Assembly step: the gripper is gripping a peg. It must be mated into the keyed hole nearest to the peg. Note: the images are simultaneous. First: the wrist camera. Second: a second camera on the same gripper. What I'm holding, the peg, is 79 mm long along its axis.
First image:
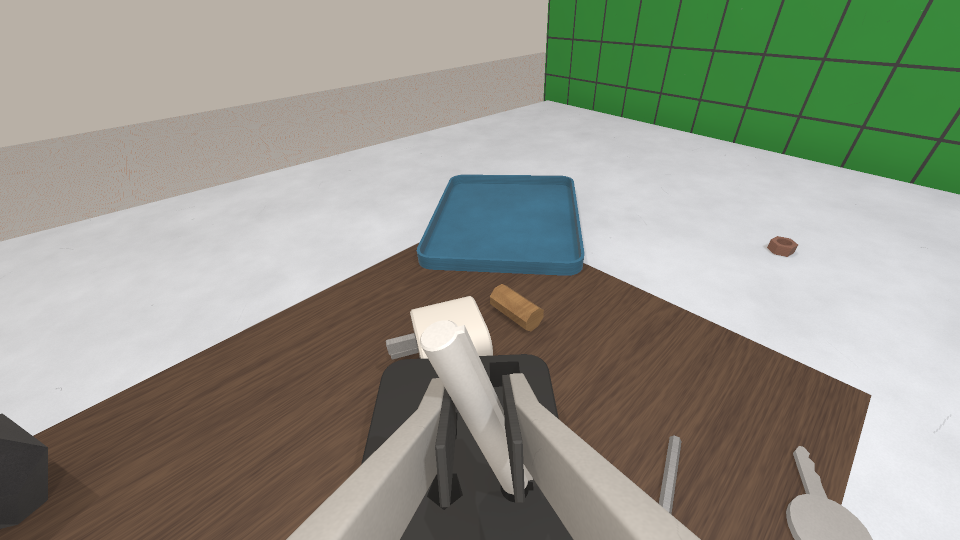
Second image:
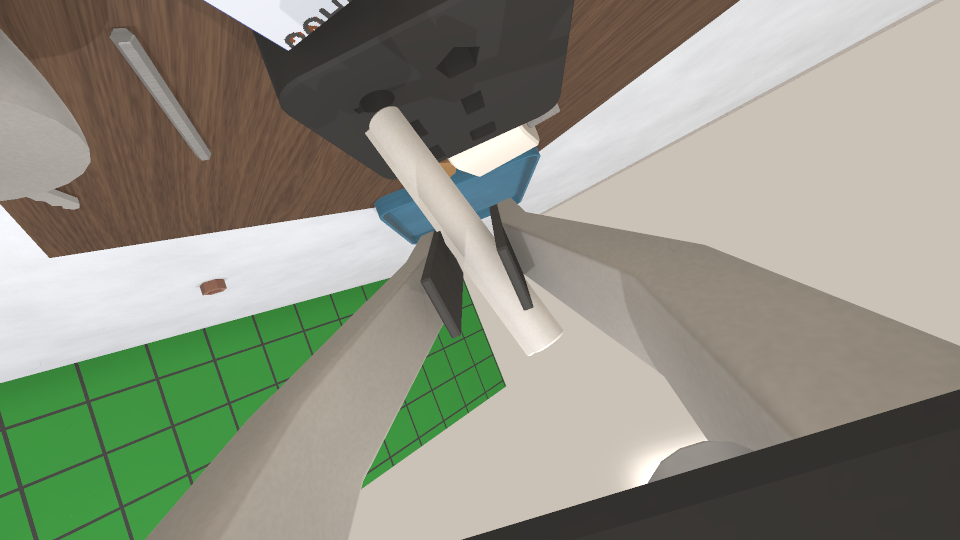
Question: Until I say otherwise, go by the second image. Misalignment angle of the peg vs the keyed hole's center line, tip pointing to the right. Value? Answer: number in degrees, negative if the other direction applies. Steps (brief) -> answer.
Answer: Tip at (383, 118)
50 mm back along its center line: (485, 256)
If it were straight, that would be at (446, 278)
The difference has a component of 44.1 px to the right
At about 3.58 px/mm, that's 44.1 / 3.58 = 12.3 mm
Its rear end leans asin(12.3 / 50) = 14° that way, so its tip points to the left
So: -14
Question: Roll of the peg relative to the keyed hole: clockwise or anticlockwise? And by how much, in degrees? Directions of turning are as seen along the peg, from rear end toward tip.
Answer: Anticlockwise, 1°
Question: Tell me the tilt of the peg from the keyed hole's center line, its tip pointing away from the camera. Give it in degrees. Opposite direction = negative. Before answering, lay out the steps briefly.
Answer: If it were straight, the peg would be seen about 62° from end-on
It's seen about 60° from end-on
Its rear end leans 62 - 60 = 2° nearer to the camera, so its tip points further from the camera
So: 2
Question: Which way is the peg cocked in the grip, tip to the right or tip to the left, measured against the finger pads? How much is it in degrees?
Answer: Left, 15°
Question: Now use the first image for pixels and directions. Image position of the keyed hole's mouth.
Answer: (514, 486)
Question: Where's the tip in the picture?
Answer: (514, 479)
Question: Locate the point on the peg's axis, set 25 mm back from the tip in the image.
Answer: (496, 444)
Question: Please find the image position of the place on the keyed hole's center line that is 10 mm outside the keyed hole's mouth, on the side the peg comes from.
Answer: (514, 474)
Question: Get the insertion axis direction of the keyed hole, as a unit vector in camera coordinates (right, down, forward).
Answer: [0.05, 0.80, 0.60]
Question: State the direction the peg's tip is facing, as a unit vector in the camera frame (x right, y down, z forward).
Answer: [0.29, 0.77, 0.56]
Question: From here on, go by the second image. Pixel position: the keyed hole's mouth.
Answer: (377, 101)
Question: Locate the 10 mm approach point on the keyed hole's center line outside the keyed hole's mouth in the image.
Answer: (389, 132)
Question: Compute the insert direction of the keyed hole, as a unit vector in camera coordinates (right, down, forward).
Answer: [-0.37, -0.93, 0.07]
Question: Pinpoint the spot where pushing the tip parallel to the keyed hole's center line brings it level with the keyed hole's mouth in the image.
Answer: (377, 101)
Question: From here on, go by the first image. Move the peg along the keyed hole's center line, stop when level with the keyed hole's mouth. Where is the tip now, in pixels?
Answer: (514, 486)
